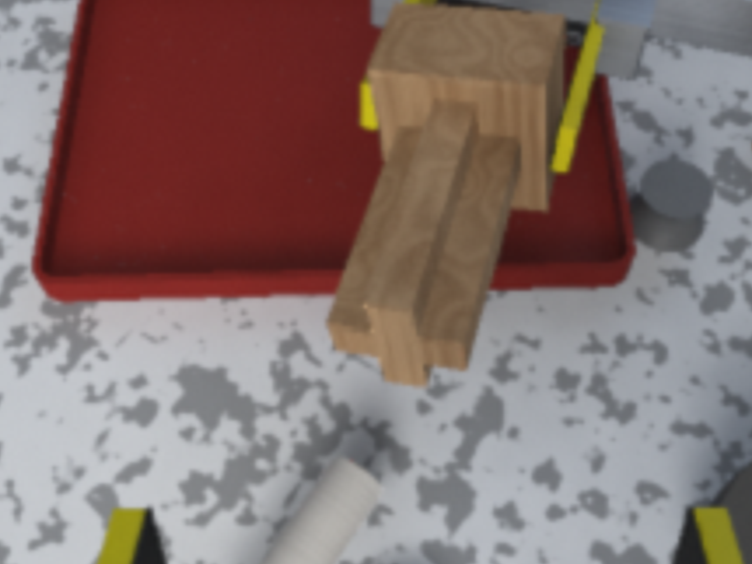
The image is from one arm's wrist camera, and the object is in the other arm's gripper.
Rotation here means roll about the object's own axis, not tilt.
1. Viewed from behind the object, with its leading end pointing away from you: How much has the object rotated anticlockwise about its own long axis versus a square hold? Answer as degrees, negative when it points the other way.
-8

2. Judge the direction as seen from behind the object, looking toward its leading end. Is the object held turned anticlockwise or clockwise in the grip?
clockwise

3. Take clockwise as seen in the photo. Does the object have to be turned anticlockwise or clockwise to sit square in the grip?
clockwise
